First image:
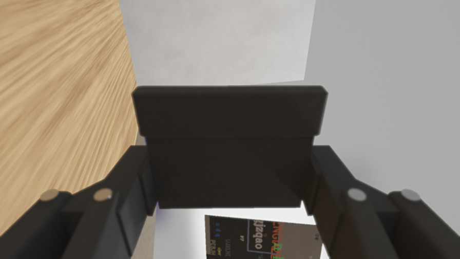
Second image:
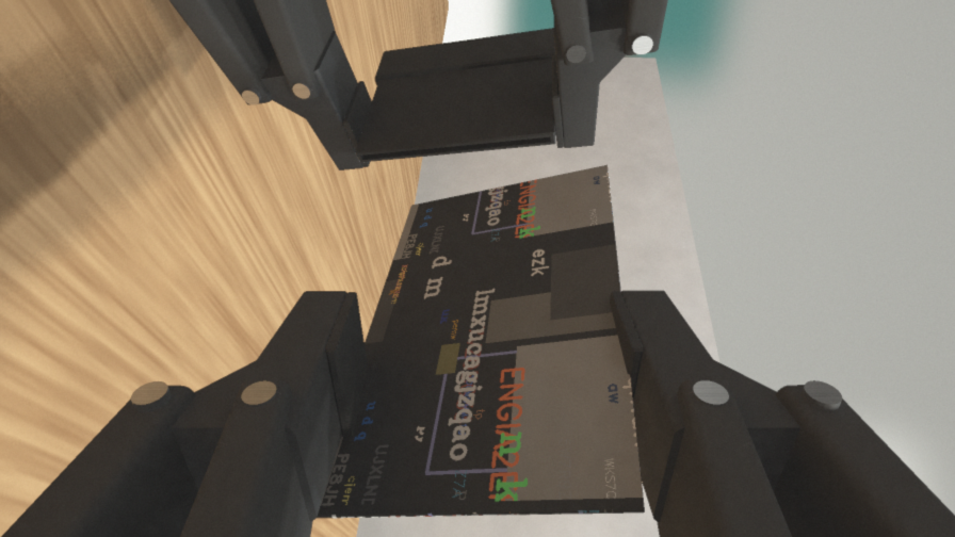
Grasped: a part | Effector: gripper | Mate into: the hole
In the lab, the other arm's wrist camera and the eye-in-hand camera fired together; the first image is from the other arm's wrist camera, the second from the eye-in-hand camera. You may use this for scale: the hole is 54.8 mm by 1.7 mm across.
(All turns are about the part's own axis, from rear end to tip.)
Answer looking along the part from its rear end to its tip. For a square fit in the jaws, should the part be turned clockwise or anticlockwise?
clockwise
